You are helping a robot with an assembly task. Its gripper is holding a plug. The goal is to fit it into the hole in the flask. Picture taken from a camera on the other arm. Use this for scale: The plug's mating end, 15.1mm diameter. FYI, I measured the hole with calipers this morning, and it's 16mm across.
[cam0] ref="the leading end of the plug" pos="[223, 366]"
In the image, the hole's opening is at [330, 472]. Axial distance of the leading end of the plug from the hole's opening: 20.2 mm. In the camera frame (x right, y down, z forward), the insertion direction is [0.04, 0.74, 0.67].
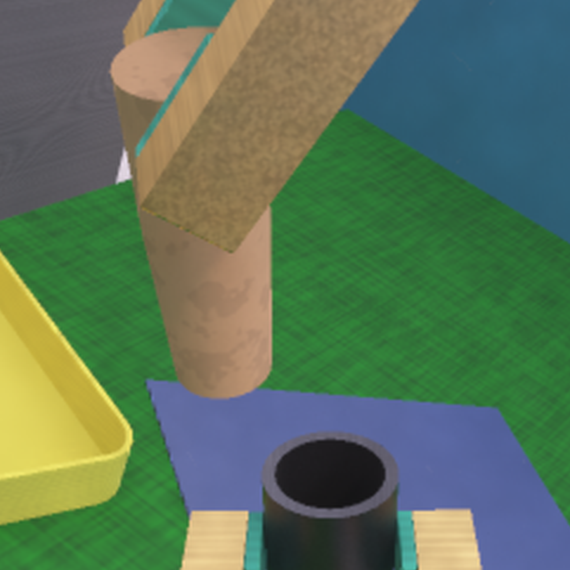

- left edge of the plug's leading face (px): [175, 369]
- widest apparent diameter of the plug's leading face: 96 px
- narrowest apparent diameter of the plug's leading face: 62 px
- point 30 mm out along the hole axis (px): [329, 288]
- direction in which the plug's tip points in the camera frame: [0.06, 0.66, 0.75]
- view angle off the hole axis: 51 deg
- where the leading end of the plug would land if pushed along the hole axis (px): [232, 484]

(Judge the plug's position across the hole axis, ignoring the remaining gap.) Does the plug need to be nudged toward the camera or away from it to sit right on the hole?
Away from it

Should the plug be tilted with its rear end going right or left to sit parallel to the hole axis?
right

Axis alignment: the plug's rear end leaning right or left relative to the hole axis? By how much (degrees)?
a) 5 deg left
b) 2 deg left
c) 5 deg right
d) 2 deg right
b

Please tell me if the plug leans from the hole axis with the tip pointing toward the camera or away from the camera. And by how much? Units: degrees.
away, 7 deg

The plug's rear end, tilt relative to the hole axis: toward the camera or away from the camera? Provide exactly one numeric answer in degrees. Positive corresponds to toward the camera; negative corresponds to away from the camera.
7
